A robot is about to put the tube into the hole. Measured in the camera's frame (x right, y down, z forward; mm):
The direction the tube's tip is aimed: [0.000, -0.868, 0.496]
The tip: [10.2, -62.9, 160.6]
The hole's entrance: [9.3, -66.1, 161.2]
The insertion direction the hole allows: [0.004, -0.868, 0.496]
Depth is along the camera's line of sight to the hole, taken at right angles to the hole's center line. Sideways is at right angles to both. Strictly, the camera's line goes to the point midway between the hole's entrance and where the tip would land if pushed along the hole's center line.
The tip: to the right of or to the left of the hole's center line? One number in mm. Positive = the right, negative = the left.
0.8
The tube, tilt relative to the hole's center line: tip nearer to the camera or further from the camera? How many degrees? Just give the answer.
0°
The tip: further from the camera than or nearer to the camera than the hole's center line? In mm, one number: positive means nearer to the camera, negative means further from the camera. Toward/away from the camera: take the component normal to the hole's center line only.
-1.2
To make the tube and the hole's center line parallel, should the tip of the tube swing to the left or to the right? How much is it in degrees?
0°
